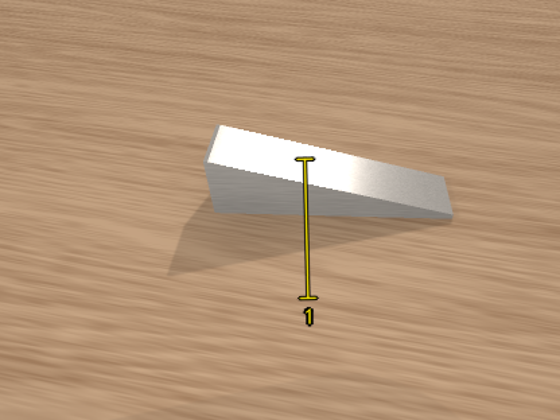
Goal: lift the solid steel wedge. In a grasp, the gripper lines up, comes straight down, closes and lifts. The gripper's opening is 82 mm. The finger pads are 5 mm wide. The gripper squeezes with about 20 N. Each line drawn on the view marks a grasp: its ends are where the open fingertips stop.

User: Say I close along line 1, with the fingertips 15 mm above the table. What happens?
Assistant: A finger hits the solid steel wedge on the way in.
